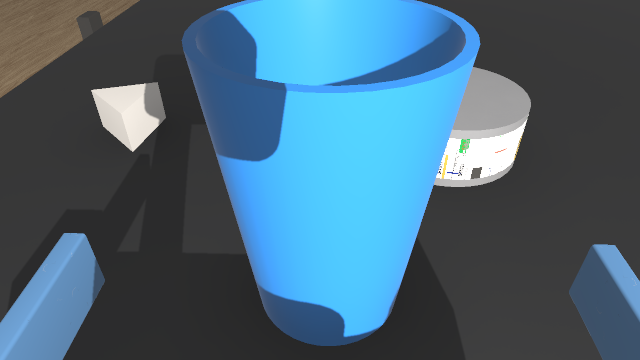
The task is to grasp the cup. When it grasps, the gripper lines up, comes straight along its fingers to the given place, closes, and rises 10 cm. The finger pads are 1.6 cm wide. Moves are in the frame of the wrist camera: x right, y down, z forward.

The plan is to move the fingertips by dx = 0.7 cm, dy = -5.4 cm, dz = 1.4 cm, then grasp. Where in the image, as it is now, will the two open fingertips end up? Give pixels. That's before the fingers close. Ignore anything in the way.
(152, 36) and (573, 39)

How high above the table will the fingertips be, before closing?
10.9 cm

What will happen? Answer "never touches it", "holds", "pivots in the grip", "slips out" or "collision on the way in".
holds

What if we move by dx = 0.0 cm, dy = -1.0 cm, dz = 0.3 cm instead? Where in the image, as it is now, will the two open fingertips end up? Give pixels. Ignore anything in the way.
(104, 209) and (569, 218)

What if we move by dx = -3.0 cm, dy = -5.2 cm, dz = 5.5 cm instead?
(90, 80) and (398, 84)

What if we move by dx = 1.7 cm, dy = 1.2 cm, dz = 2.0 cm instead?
(197, 285) and (598, 296)
